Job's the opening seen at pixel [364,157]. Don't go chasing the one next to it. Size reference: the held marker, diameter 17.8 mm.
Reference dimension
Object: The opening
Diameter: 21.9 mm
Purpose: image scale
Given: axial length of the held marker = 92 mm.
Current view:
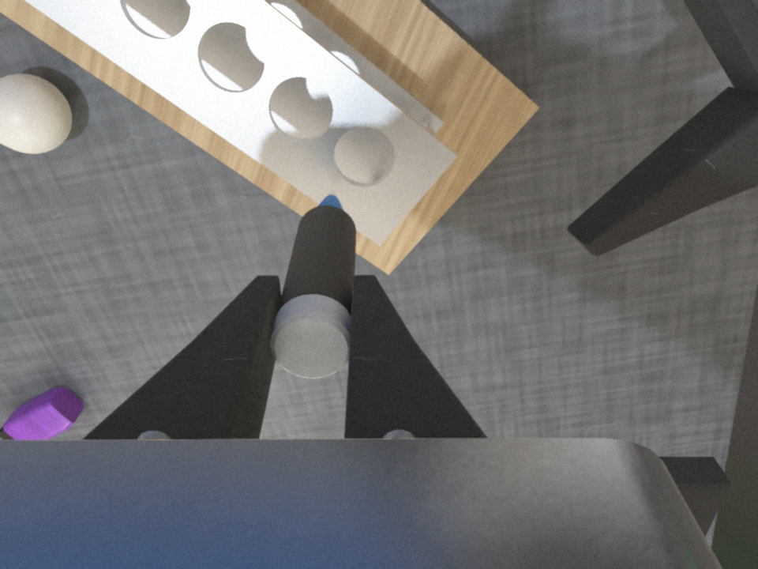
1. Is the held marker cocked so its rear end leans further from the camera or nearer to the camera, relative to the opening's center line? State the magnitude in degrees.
nearer, 1°
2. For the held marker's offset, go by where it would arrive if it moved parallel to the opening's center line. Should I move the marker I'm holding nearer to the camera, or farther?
I should move it nearer.
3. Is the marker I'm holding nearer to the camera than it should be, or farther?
It's farther than it should be.
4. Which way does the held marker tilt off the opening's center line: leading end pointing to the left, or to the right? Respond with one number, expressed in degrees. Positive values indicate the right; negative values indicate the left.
0
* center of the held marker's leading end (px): [332, 193]
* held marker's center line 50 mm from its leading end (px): [323, 259]
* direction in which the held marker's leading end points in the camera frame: [-0.02, -0.50, 0.86]
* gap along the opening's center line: 6.7 mm
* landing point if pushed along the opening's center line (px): [333, 186]
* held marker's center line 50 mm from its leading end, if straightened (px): [322, 260]
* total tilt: 1°
